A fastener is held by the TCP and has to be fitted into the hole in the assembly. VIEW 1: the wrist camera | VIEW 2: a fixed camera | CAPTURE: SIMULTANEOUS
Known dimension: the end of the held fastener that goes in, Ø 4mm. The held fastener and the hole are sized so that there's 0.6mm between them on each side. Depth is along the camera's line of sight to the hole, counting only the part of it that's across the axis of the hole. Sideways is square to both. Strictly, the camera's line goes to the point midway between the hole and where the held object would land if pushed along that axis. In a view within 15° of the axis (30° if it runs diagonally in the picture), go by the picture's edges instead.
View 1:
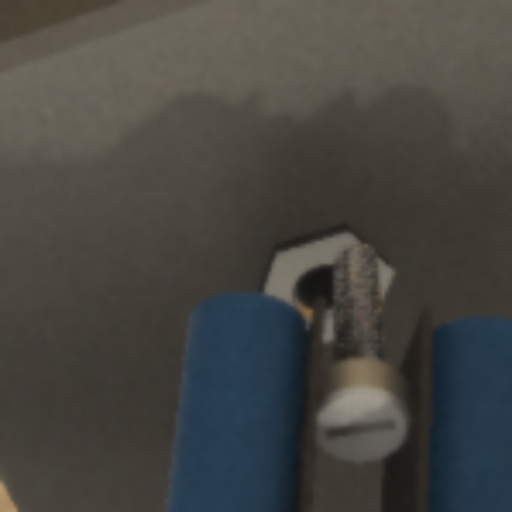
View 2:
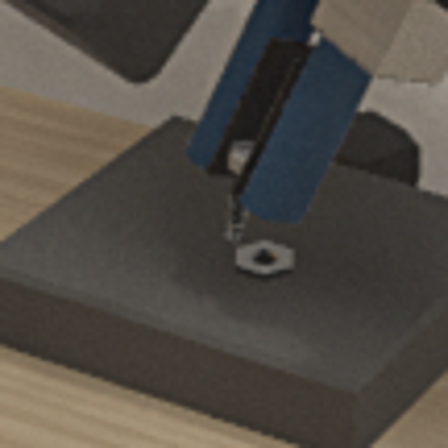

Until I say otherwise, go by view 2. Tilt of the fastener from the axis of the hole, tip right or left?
Left
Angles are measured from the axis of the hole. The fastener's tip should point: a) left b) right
b
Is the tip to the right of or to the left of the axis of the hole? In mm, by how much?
6.7 mm left
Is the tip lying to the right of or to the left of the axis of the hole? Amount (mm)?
6.7 mm left
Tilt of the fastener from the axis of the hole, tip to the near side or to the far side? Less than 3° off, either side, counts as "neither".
Far side
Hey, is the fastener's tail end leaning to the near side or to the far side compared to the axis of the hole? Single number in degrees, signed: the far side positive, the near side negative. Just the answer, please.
-6.6
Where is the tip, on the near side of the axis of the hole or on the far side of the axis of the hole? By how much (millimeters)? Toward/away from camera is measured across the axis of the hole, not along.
5.5 mm to the near side
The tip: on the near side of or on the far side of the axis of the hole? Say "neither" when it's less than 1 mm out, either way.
Near side
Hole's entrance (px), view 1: [324, 292]
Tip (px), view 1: [356, 261]
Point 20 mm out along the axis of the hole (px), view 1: [367, 427]
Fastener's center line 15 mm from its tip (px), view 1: [358, 371]
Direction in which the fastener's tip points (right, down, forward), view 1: [0.12, -0.71, 0.69]
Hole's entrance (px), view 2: [264, 257]
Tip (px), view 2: [232, 236]
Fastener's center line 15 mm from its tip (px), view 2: [244, 177]
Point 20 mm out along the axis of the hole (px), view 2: [265, 172]
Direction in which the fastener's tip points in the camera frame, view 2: [-0.22, 0.69, 0.69]
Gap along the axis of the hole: 7.8 mm
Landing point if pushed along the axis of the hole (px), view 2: [232, 269]
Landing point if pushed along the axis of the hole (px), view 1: [339, 214]
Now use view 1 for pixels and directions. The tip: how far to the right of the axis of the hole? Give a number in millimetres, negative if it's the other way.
+3.6
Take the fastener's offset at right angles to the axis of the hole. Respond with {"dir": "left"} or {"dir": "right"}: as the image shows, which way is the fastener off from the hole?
{"dir": "right"}
